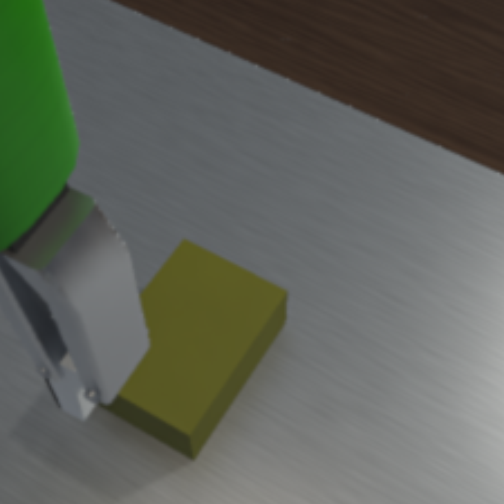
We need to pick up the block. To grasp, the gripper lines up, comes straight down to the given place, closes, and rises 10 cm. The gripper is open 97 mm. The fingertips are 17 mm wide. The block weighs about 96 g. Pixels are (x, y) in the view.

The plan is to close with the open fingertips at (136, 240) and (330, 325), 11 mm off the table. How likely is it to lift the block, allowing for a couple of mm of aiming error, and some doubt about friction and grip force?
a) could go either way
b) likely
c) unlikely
b
